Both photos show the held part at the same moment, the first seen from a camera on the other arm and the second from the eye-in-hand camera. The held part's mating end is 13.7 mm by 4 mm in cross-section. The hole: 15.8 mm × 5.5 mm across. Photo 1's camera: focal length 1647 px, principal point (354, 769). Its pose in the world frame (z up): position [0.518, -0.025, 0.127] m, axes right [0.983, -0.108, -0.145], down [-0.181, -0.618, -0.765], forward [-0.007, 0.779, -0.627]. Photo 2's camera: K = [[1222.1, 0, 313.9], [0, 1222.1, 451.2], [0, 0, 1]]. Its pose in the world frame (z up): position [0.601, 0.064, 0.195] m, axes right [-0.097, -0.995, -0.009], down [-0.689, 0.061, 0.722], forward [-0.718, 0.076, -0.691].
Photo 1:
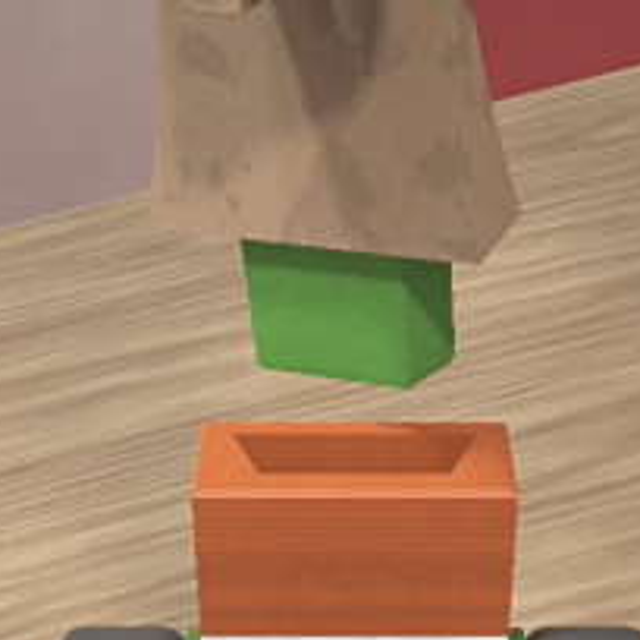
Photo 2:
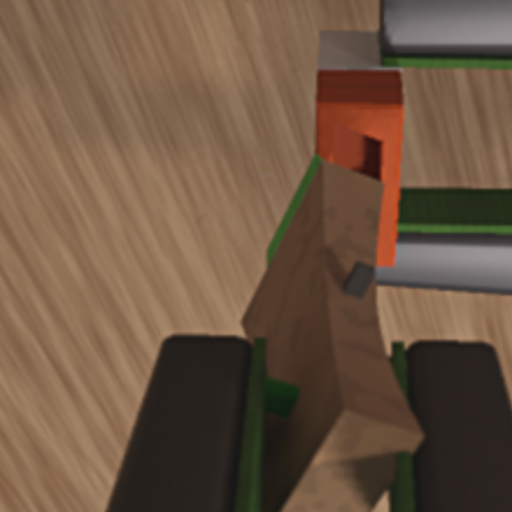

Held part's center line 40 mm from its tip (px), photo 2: (321, 449)
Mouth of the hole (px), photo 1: (354, 454)

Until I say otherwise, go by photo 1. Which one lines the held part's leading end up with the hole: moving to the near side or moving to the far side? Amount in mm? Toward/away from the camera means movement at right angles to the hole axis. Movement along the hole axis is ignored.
Near side, 5.6 mm
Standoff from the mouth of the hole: 3.4 mm

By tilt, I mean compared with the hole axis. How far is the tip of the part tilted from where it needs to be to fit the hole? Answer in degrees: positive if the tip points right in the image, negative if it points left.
+5°
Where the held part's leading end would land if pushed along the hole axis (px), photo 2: (307, 193)
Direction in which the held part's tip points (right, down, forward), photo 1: [0.08, 0.74, 0.67]

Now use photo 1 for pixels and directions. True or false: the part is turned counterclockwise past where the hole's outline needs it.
False

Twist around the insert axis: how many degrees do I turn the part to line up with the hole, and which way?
24°, counterclockwise
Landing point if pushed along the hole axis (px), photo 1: (345, 413)
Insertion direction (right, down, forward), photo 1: [0.00, 0.78, 0.62]
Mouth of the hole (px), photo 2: (356, 189)
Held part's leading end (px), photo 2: (306, 207)
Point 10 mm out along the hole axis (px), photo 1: (354, 301)

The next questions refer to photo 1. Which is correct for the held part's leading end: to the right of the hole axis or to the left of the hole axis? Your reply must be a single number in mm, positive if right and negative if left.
-0.6
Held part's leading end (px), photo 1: (345, 364)

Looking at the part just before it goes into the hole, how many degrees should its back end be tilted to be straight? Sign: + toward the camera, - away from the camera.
-4°

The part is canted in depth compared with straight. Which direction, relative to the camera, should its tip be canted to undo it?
Toward the camera
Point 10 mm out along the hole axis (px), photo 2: (357, 231)
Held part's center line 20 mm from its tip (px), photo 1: (314, 42)

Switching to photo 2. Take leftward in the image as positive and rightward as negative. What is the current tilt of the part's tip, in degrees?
4°

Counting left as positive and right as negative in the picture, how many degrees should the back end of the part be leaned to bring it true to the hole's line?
4°
